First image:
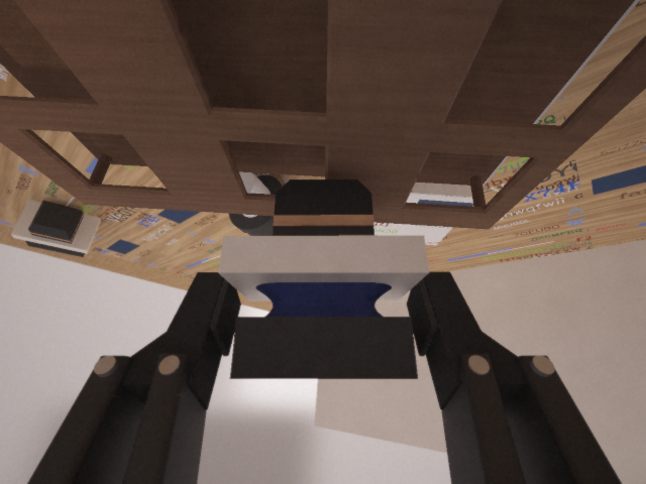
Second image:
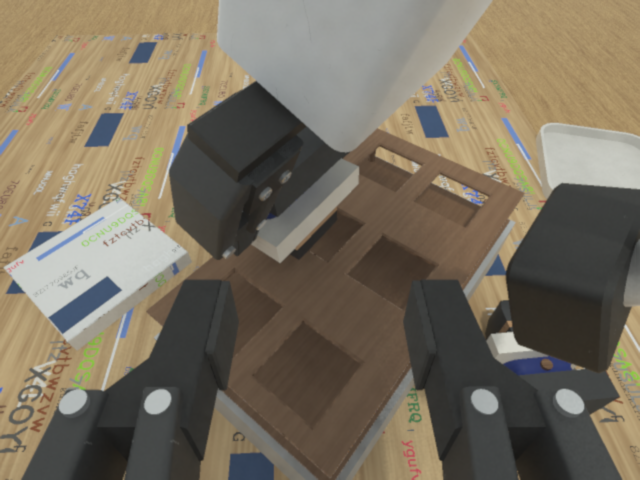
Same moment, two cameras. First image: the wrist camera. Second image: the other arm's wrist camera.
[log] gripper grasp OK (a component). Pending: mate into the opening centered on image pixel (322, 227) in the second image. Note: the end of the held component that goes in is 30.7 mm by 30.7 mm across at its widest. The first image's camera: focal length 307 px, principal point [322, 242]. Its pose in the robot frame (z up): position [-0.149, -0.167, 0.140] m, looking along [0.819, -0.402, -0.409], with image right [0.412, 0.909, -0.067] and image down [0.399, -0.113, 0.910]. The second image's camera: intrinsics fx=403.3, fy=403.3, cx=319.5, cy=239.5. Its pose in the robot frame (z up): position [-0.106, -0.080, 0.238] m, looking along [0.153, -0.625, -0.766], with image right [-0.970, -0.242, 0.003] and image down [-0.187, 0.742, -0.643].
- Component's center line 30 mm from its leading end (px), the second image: [289, 194]
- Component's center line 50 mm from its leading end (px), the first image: [323, 335]
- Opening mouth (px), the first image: [280, 176]
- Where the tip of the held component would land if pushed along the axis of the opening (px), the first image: [324, 185]
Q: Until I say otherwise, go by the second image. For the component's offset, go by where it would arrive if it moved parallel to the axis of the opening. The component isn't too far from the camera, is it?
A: No, it isn't.
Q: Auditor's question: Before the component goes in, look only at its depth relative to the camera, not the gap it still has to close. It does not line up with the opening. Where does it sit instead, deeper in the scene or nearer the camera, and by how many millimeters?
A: Nearer the camera, 9.9 mm
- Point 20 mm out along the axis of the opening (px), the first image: [273, 224]
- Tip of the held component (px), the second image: [296, 235]
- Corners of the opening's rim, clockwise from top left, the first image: [223, 142], [325, 148], [324, 202], [246, 197]
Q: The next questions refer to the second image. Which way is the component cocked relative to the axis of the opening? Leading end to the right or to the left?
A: Right
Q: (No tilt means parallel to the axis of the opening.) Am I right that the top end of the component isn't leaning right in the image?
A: Yes
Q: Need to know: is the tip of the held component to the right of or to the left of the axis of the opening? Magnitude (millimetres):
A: Left, 13.7 mm
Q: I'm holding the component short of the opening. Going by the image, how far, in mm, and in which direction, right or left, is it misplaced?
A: 13.7 mm, left
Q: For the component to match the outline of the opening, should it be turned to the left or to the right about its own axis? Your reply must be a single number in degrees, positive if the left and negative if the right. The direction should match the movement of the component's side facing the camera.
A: 0.4
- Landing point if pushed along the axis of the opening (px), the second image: [297, 241]
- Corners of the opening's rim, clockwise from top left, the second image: [279, 230], [317, 197], [363, 223], [327, 260]
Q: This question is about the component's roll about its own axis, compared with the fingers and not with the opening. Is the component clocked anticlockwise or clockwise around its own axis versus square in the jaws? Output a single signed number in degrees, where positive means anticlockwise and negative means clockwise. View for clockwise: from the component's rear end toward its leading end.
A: 0.0
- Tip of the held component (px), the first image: [323, 196]
